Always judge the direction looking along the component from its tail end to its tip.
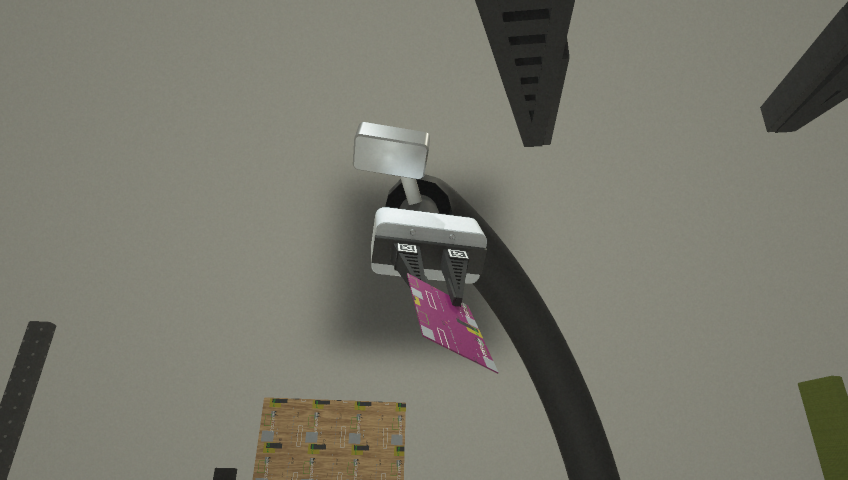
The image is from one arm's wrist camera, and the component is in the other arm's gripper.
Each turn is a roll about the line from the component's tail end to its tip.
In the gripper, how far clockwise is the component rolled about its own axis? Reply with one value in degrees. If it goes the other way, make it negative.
-24
